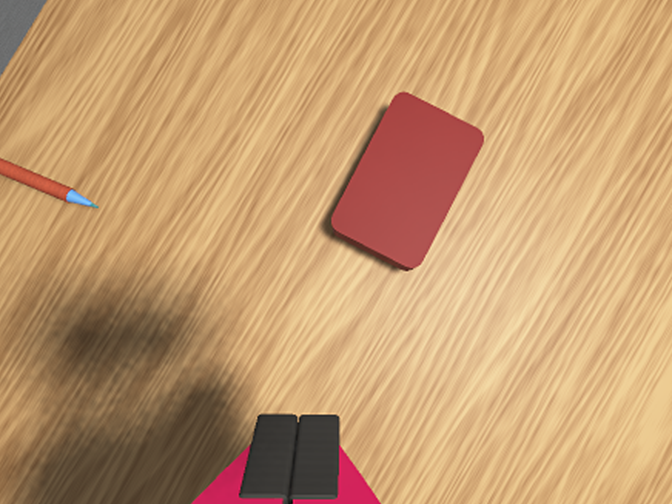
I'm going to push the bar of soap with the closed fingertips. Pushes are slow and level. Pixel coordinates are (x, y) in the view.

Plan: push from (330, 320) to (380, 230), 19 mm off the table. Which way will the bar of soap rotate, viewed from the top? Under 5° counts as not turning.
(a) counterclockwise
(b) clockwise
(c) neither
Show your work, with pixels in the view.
In the view, it goes mostly up.
The center of mass is at (405, 184).
The push's line passes through the center of mass.
Pushing up, through the center of mass, slides it with almost no turn.
Answer: c
